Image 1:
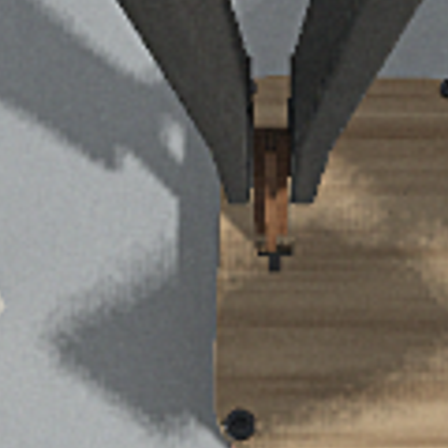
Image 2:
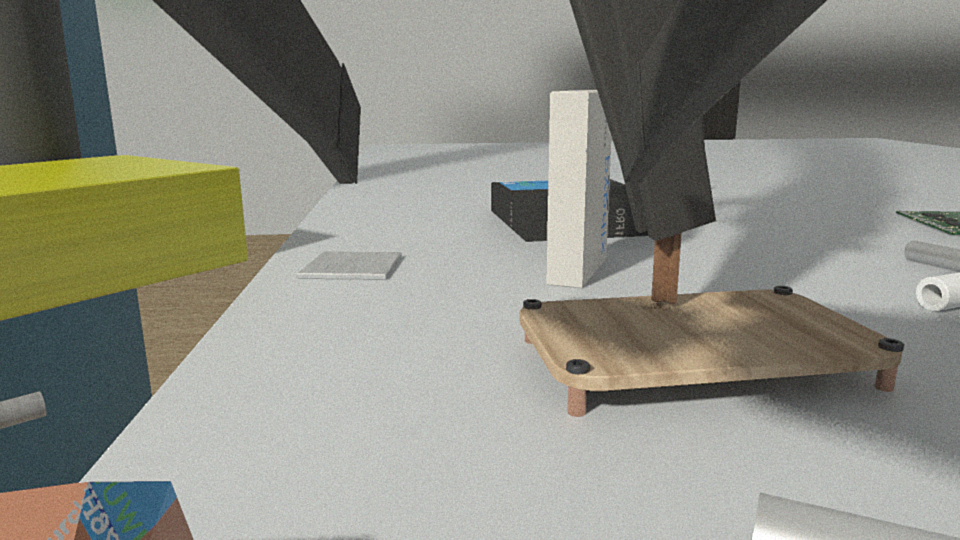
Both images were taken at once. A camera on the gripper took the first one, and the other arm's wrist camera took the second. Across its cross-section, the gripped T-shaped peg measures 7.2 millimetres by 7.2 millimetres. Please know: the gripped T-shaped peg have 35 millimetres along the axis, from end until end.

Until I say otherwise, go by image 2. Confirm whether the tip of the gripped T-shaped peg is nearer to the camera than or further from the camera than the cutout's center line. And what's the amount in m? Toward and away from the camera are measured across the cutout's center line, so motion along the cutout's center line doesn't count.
0.0021 m further
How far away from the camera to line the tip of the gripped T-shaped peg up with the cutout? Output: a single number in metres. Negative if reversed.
-0.0021
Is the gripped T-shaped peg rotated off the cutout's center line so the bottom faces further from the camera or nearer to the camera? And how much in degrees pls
0.0°
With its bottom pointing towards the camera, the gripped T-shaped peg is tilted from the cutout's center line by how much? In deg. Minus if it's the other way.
0.0
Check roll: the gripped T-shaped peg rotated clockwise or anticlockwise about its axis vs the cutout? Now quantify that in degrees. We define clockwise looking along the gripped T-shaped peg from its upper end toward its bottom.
0.3° clockwise
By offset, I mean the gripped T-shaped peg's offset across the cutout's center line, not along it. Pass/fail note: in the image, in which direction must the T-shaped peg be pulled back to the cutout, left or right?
Left
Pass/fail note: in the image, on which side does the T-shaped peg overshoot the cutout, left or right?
Right
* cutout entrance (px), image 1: [275, 256]
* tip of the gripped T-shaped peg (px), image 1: [271, 240]
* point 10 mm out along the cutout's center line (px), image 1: [275, 230]
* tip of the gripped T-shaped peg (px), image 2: [662, 301]
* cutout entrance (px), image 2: [654, 306]
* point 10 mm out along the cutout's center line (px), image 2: [656, 278]
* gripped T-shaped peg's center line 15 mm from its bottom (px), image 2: [665, 258]
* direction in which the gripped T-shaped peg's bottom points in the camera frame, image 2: [0.01, 0.96, 0.26]
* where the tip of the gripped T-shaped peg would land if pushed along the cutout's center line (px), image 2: [661, 305]
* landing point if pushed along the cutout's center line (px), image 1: [271, 245]
